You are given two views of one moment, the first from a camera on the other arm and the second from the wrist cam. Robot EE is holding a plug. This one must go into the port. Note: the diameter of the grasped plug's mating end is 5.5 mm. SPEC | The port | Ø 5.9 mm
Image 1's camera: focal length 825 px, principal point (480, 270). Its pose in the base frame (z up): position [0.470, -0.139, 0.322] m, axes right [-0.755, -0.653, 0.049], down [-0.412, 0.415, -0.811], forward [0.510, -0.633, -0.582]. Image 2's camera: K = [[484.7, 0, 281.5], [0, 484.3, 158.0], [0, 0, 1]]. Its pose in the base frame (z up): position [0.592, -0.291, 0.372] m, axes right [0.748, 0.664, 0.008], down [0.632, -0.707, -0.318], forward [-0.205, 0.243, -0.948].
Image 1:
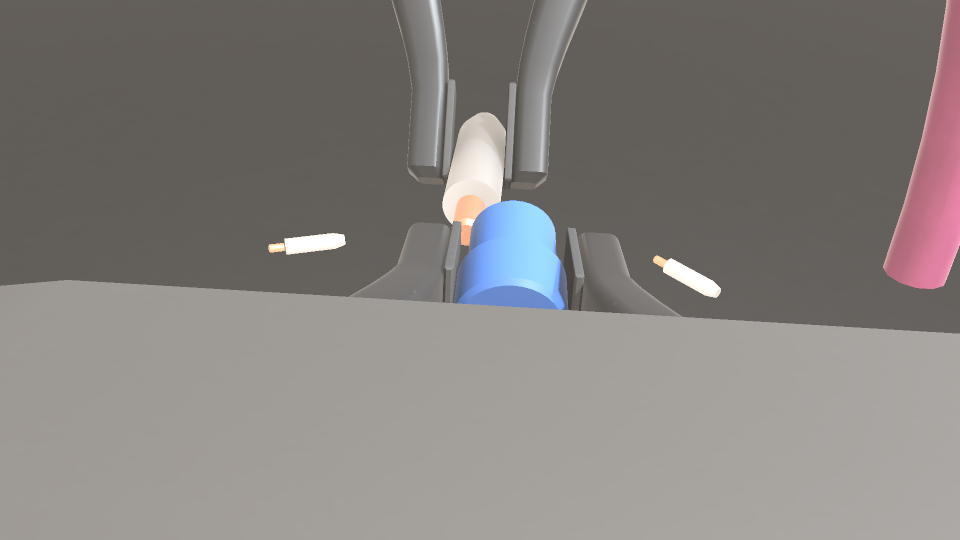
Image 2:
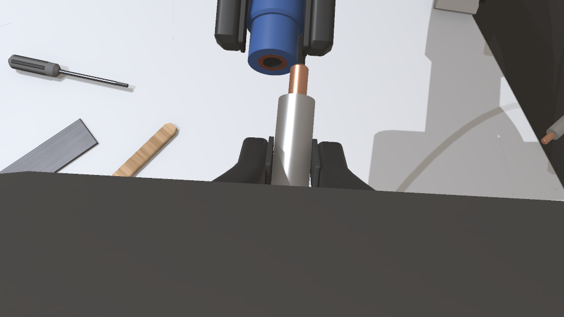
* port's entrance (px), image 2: (272, 62)
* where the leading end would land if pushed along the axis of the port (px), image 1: (466, 235)
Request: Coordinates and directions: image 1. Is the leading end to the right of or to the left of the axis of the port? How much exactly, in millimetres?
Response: 8.2 mm left
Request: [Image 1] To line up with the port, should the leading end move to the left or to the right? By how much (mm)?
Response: 8.2 mm right
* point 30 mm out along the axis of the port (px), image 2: (265, 155)
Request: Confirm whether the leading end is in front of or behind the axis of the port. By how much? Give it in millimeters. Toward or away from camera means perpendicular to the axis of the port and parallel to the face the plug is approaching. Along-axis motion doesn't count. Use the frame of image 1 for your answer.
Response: 0.5 mm behind
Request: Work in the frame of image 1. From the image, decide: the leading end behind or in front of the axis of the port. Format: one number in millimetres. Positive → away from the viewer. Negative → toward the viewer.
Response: +0.5
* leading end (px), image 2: (299, 66)
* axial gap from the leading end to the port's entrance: 0.4 mm
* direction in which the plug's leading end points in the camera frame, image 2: [0.09, -0.96, 0.25]
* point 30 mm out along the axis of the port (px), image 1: (515, 151)
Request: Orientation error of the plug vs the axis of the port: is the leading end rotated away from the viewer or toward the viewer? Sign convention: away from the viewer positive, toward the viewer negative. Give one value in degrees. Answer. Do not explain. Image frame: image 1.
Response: -6
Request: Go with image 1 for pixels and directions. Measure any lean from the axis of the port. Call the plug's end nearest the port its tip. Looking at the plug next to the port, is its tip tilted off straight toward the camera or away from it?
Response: Its tip is tilted off toward the camera.
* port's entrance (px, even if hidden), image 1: (512, 236)
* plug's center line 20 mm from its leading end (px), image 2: (294, 129)
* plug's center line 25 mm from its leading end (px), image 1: (476, 174)
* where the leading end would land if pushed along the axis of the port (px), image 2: (299, 65)
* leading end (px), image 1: (466, 234)
